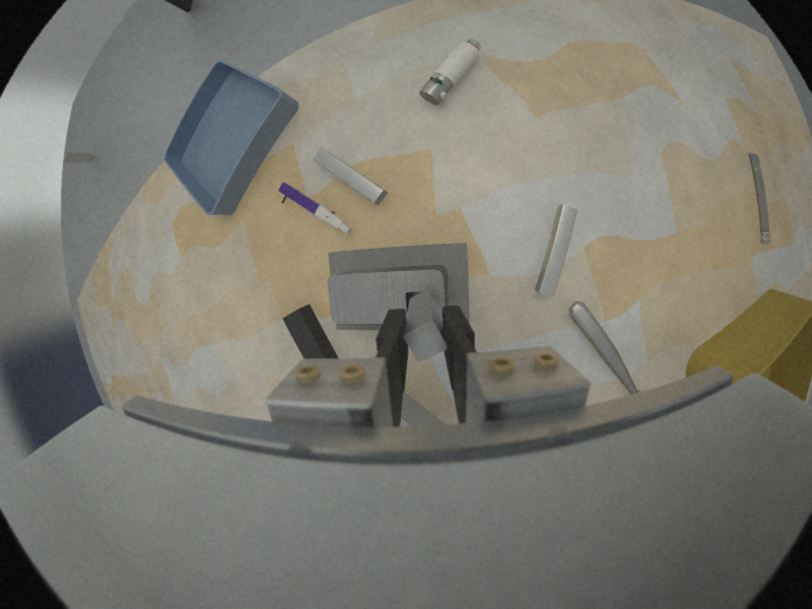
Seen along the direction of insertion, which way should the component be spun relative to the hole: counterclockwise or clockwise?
It should be spun clockwise.
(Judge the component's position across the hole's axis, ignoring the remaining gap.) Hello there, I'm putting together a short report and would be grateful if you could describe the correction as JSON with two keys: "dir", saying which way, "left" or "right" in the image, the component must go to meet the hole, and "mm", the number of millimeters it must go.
{"dir": "left", "mm": 4.7}
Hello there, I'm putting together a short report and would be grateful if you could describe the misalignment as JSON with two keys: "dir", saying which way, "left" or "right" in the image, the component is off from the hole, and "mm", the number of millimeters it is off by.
{"dir": "right", "mm": 4.7}
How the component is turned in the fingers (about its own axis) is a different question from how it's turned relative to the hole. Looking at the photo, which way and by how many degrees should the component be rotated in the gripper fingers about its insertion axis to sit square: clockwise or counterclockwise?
clockwise, 24.2°
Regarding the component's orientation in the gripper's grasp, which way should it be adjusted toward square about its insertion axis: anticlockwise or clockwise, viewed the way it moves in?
Clockwise
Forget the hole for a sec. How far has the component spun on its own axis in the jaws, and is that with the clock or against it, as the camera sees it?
24.2 degrees against the clock
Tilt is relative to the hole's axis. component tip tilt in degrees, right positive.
-9.1
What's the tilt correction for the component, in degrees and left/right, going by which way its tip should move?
9.1° right
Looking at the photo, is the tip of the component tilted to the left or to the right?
To the left.
